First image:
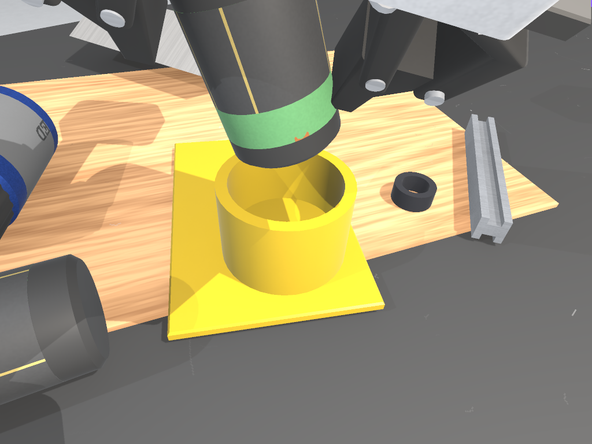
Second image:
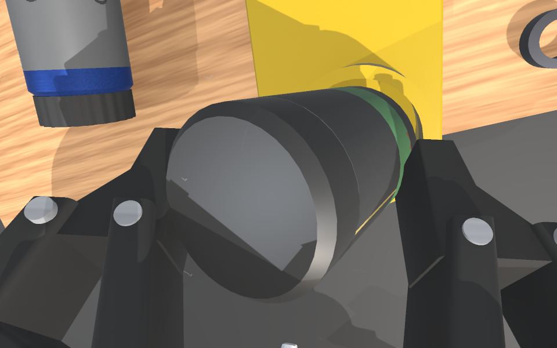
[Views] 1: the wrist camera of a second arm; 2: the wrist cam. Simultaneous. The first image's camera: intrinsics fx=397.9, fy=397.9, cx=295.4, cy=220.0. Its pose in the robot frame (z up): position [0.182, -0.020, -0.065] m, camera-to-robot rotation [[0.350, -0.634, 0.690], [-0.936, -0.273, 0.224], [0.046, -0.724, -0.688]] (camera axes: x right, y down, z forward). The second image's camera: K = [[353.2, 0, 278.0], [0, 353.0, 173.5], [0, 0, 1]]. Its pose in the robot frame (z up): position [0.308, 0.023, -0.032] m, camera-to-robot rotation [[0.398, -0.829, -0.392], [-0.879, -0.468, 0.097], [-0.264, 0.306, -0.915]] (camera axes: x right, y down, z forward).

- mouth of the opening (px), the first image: x=286, y=181
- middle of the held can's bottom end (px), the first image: x=287, y=138
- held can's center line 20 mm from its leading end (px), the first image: x=269, y=77
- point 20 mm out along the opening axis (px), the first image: x=288, y=128
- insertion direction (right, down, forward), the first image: [-0.05, 0.72, 0.69]
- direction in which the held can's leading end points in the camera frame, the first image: [0.25, 0.70, 0.67]
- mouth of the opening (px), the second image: x=357, y=141
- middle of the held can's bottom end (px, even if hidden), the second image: x=355, y=147
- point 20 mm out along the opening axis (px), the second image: x=353, y=157
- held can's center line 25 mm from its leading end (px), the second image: x=315, y=167
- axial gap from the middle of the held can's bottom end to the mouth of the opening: 15.4 mm
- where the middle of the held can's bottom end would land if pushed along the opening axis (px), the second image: x=358, y=136
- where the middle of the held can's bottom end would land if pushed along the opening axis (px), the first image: x=286, y=177
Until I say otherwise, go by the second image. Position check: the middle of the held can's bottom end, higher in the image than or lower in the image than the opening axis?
higher
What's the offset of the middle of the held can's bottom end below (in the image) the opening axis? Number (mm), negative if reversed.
-1.7
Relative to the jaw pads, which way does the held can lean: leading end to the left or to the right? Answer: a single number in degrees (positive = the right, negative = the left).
+29
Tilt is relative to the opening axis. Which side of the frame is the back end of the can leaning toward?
Left
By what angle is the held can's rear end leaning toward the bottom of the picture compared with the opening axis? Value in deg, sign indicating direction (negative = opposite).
-1
